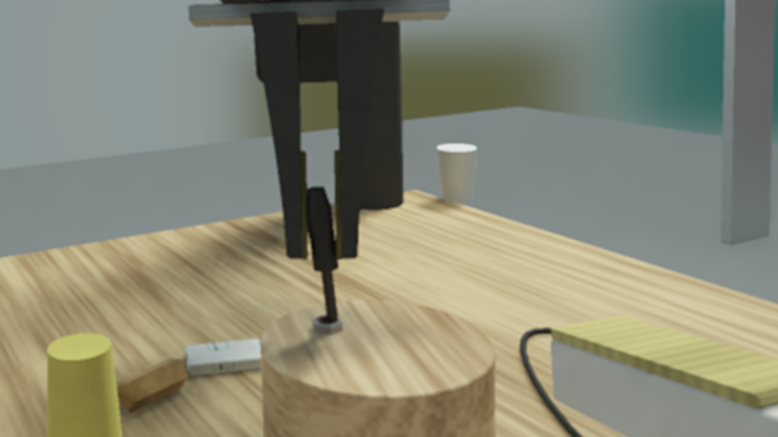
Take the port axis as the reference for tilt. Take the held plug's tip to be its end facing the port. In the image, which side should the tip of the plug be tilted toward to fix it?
Left
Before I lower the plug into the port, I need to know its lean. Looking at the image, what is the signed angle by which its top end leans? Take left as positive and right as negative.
5°
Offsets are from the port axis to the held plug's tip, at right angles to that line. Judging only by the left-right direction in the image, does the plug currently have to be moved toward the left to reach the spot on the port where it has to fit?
Yes
